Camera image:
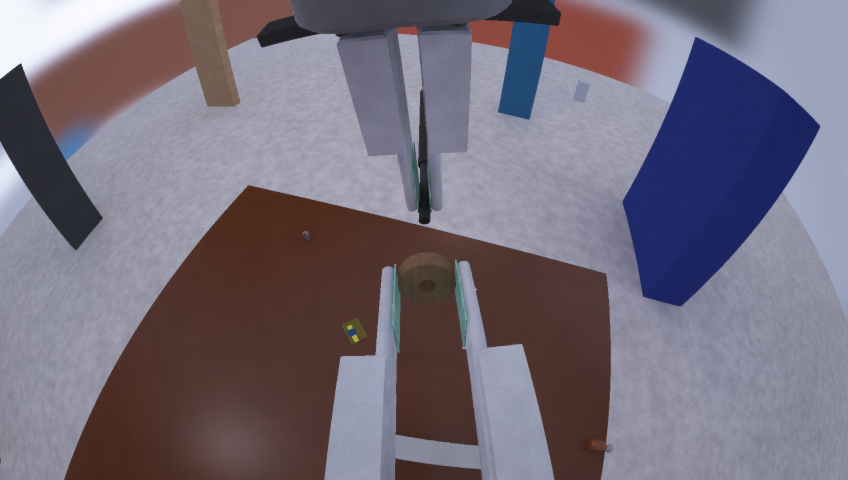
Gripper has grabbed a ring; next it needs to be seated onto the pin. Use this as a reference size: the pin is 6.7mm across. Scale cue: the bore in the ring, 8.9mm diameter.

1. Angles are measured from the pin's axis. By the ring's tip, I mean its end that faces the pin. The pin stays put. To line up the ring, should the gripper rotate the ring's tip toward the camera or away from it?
Rotate the tip 21° toward the camera.
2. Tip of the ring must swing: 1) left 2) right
2
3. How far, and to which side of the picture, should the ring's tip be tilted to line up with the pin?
3° to the right
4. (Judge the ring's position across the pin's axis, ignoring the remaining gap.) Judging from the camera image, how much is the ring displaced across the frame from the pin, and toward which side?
1.5 mm toward the right
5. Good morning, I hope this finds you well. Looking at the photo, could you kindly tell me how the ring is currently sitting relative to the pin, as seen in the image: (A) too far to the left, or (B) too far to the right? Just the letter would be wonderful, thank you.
B
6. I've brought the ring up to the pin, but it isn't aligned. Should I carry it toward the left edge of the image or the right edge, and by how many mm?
The left edge, 1.5 mm
